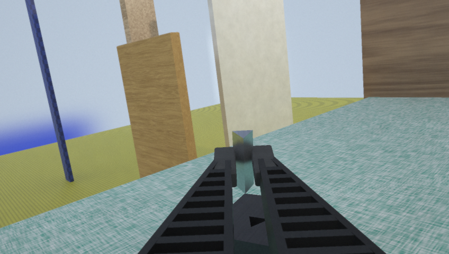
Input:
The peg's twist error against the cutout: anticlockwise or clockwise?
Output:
The twist error is anticlockwise.

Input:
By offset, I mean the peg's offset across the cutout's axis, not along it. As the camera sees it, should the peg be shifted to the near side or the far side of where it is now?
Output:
the far side

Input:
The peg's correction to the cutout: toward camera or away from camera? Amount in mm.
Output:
Away from camera, 8.4 mm.

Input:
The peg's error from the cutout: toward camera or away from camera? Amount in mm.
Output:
Toward camera, 8.4 mm.

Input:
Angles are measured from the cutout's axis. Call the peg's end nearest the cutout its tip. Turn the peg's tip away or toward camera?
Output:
toward

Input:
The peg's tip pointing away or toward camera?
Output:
away

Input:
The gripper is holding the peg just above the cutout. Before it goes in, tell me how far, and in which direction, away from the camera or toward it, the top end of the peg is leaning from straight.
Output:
12 degrees, toward the camera

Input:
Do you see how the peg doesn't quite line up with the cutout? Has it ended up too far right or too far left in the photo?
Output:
It's ended up too far left.

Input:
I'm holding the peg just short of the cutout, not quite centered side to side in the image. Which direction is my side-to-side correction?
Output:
Rightward.

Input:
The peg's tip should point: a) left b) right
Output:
b
